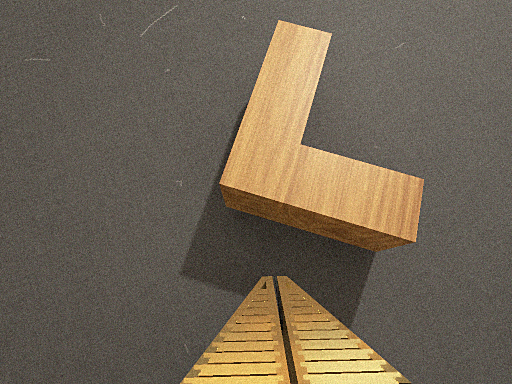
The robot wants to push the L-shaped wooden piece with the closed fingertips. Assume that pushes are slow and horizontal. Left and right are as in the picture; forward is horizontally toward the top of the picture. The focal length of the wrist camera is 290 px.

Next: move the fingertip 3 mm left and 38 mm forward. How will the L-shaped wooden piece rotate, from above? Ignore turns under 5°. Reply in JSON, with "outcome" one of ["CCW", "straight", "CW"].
{"outcome": "CW"}

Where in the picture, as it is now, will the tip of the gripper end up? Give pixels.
(265, 191)

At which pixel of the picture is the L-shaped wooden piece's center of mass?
(299, 151)

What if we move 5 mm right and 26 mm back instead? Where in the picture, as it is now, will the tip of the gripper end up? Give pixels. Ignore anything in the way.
(290, 356)

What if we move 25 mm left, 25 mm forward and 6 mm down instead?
(215, 223)

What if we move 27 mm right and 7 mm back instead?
(342, 302)
